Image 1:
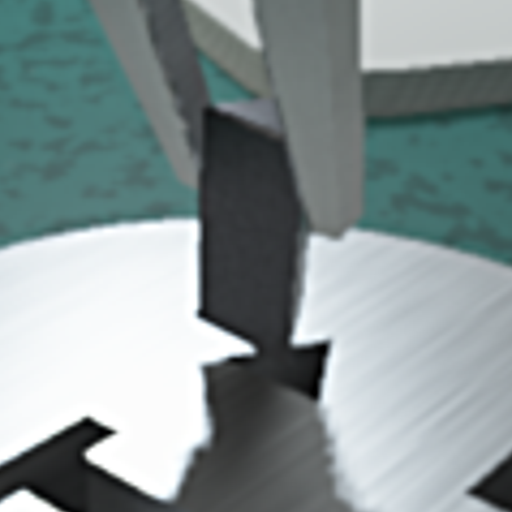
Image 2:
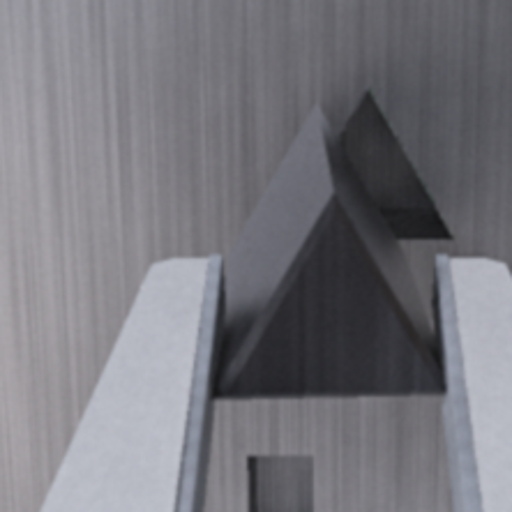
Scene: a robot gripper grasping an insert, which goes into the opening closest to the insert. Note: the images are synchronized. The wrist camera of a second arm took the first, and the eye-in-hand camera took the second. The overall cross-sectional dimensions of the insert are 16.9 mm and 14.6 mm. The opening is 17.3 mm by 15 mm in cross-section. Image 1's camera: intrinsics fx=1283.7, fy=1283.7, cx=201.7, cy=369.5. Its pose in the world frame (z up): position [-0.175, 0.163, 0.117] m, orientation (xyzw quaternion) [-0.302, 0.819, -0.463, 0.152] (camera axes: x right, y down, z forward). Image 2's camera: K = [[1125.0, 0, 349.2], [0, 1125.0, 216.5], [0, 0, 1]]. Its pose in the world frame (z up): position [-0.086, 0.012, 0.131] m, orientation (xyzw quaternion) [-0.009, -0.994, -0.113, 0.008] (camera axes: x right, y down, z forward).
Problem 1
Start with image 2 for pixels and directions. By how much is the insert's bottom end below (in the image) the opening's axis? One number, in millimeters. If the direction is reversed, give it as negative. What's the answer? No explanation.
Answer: 0.4
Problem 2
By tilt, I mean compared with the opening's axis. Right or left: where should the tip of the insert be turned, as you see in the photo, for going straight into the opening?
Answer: right
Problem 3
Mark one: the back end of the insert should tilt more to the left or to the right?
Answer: left
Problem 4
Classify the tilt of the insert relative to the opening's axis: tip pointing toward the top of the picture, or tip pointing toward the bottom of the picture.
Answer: Up
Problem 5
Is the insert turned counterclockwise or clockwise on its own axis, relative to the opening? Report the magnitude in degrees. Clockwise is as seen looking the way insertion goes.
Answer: 0°
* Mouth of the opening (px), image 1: (290, 364)
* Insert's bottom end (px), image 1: (262, 331)
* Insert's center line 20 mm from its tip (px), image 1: (270, 206)
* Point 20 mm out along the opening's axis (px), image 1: (300, 235)
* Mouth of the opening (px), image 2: (368, 191)
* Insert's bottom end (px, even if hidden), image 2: (316, 202)
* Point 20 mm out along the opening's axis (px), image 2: (376, 241)
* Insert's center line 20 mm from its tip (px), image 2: (325, 270)
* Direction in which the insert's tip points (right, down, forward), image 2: [-0.06, -0.28, 0.96]
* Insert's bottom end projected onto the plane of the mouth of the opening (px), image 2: (316, 194)
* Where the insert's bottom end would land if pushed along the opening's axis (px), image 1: (260, 352)
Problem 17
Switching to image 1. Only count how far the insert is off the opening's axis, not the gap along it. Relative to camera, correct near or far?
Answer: Near
